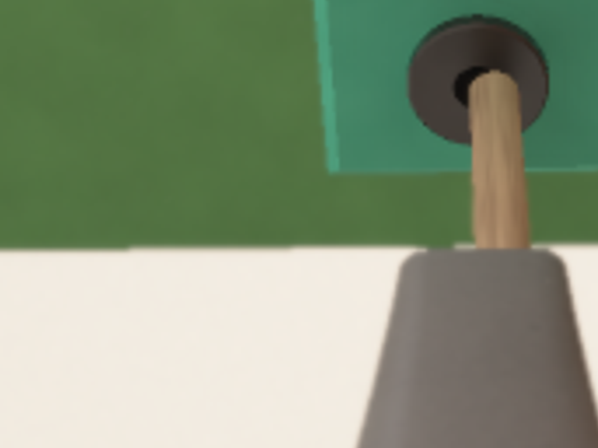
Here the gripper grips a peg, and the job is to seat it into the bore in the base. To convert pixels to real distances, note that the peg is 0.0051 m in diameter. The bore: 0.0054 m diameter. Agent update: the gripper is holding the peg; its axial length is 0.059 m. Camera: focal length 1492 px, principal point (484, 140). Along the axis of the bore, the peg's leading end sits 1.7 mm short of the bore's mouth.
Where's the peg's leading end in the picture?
(494, 92)
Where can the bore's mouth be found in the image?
(477, 88)
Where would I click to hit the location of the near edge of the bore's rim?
(477, 66)
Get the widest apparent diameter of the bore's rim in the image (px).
50
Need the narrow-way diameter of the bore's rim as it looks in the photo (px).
43
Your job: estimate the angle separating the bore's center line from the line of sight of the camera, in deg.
30.3
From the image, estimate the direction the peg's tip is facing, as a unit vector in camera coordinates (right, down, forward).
[-0.03, -0.58, 0.82]
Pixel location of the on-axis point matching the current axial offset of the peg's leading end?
(477, 96)
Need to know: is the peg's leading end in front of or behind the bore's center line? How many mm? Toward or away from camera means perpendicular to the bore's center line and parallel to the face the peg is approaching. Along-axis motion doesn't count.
0 mm
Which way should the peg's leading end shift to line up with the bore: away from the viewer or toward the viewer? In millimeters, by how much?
0 mm
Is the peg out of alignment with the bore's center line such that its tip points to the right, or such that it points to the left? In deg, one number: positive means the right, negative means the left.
-1.5
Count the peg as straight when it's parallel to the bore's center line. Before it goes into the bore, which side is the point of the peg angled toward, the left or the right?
It's angled toward the left.
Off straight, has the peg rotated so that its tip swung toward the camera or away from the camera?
Toward the camera
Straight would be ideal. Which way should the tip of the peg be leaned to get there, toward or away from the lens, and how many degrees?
Away from the lens, 2.9°
